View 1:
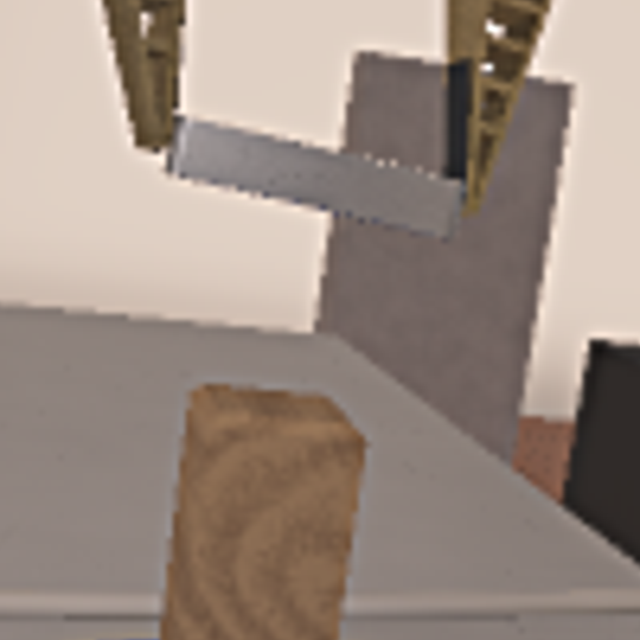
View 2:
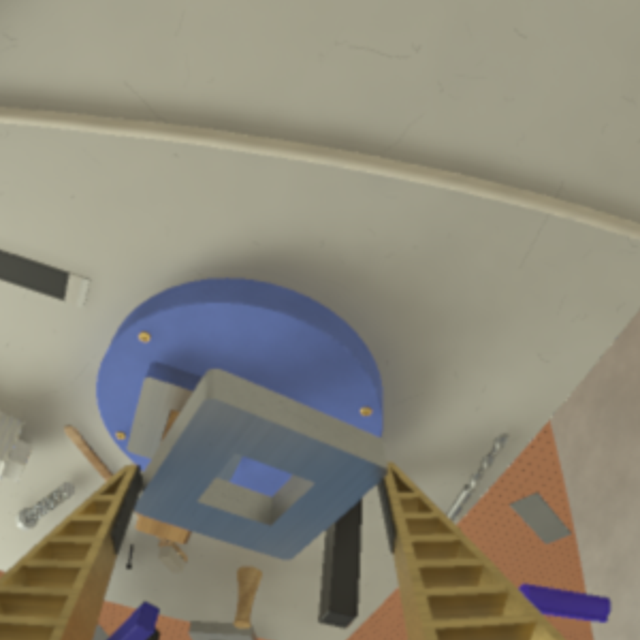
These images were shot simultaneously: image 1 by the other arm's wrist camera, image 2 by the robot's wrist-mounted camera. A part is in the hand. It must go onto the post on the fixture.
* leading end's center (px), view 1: (308, 201)
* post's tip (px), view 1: (277, 403)
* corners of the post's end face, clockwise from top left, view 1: (204, 383), (328, 395), (353, 424), (220, 411)
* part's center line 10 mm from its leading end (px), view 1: (319, 153)
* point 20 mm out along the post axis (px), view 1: (295, 275)
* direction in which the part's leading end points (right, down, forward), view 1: [-0.24, 0.96, 0.15]
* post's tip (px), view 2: (165, 526)
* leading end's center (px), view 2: (255, 462)
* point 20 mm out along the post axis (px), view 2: (154, 566)
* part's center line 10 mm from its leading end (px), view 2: (254, 489)
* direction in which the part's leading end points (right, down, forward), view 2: [-0.01, -0.77, 0.64]
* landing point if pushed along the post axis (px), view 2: (266, 405)
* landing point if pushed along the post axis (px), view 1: (291, 319)
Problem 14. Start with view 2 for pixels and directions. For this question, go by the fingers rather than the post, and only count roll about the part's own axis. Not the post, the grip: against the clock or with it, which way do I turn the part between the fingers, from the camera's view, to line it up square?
against
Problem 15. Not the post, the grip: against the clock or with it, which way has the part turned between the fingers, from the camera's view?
with
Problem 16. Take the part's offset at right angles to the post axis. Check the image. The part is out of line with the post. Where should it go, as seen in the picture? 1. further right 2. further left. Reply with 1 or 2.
2
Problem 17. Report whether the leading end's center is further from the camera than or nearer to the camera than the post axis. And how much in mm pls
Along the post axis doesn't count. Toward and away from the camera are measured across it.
nearer, 84 mm
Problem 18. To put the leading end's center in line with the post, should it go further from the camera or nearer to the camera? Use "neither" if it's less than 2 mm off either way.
further
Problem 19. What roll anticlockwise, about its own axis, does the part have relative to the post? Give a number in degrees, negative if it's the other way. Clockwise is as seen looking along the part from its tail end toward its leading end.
-10
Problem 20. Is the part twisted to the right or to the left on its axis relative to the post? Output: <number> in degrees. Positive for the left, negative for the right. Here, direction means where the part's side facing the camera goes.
-10
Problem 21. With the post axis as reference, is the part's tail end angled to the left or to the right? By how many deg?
right, 6°
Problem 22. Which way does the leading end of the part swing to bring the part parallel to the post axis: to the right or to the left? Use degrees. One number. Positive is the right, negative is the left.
6
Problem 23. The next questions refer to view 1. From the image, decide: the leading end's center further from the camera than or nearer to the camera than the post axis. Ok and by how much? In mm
further, 88 mm
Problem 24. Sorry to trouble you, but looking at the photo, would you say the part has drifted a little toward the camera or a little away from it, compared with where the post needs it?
away
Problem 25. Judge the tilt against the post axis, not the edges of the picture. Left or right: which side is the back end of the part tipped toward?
Right
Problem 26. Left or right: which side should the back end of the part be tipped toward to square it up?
Left
